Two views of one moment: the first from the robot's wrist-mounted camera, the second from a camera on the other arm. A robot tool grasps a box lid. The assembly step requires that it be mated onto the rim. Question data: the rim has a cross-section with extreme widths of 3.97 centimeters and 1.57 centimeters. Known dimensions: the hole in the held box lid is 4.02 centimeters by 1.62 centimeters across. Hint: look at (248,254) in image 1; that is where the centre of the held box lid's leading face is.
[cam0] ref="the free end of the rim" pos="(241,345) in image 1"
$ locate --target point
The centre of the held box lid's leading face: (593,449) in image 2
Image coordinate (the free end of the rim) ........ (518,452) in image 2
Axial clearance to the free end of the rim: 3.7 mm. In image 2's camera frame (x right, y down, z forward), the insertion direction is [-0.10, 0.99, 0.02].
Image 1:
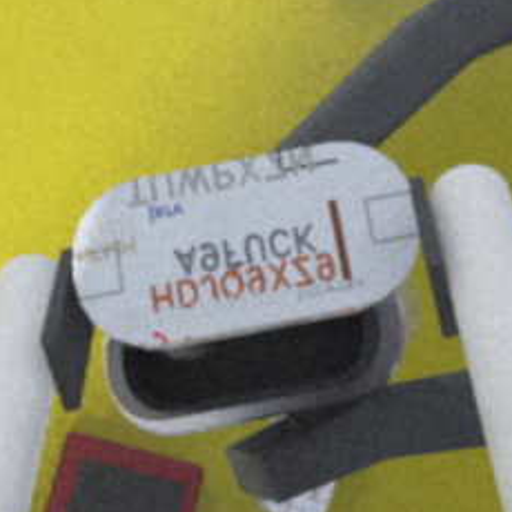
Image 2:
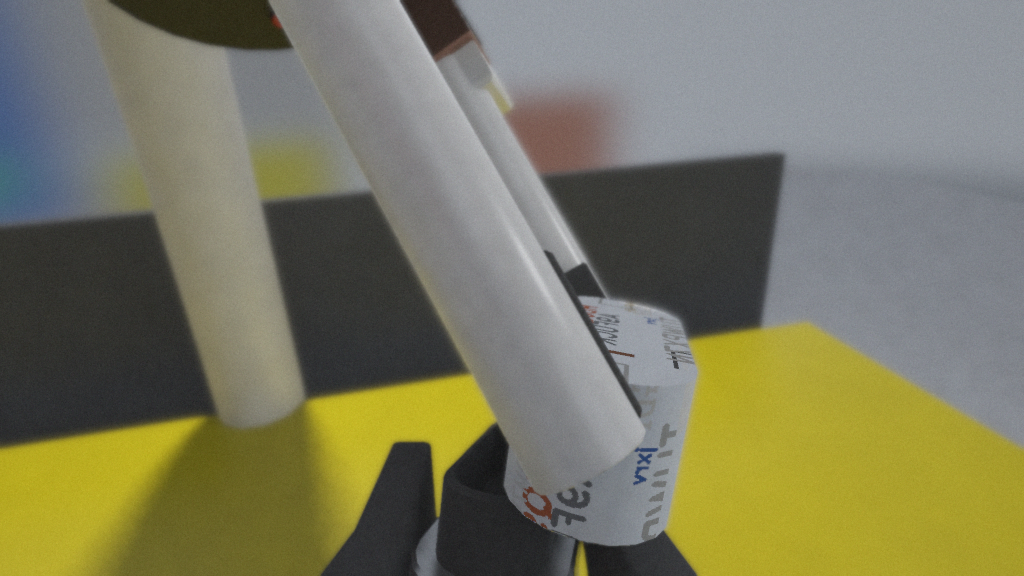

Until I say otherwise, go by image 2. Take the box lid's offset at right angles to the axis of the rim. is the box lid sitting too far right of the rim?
yes

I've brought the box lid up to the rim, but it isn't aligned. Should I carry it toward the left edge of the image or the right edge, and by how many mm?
The left edge, 11.3 mm

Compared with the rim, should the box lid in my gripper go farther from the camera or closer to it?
It should go farther from the camera.

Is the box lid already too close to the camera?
Yes

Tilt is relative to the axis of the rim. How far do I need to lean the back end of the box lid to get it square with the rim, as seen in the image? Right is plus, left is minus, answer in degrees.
-3°

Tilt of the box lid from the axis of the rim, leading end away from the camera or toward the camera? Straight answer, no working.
away

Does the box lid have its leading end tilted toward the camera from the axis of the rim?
no
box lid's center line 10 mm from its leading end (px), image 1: (247,247)
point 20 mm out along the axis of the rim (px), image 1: (216,356)
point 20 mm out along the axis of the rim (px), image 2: (531,328)
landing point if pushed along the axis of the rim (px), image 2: (590,473)
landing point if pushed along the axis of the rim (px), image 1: (252,254)

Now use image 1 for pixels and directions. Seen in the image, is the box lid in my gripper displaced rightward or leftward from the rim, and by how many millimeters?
Rightward, 1.6 mm

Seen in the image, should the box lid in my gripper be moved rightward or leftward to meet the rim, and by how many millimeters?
Leftward, 1.6 mm
